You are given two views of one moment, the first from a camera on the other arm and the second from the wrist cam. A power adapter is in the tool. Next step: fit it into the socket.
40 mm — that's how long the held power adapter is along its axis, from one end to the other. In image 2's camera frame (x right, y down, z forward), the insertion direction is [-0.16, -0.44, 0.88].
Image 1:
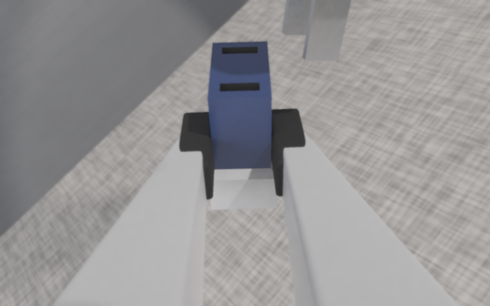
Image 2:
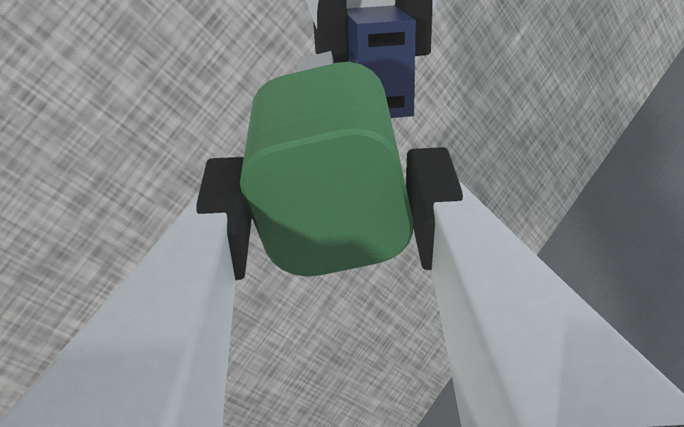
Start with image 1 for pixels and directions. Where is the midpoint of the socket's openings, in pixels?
(239, 67)

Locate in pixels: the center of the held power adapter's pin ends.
(308, 47)

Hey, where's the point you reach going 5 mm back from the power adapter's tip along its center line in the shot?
(312, 21)

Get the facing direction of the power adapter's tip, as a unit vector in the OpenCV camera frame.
[-0.09, 0.83, 0.56]

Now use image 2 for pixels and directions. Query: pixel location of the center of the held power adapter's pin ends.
(324, 88)

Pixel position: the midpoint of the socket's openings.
(386, 71)

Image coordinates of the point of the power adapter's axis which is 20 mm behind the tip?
(326, 140)

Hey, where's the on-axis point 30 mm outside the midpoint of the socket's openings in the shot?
(429, 119)

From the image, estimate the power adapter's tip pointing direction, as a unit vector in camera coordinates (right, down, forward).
[-0.05, -0.59, 0.80]

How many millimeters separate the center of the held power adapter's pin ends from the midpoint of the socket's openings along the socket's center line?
3.2 mm

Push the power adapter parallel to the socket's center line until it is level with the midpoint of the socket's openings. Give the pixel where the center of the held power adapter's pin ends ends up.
(321, 83)

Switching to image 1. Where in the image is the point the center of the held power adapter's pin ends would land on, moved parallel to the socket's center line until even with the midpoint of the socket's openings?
(306, 62)

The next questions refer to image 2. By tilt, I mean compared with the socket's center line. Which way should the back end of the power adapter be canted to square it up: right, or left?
It should be canted right.

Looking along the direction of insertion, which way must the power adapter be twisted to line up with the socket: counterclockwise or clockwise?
clockwise

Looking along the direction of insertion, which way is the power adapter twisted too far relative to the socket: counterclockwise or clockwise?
counterclockwise

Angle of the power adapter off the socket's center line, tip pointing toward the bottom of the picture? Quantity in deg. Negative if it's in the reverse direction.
-9.8

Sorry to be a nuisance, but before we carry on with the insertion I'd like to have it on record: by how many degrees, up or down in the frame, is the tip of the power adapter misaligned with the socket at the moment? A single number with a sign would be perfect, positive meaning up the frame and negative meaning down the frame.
+9.8°

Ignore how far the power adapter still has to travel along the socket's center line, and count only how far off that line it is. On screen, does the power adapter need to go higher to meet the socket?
Yes

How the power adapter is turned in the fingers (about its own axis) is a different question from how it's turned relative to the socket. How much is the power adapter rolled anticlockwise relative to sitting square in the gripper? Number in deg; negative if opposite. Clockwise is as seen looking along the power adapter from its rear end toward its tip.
11.7

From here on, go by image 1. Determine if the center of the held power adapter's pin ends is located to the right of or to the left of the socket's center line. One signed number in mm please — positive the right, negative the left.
13.0

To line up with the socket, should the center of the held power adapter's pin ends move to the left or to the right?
Left
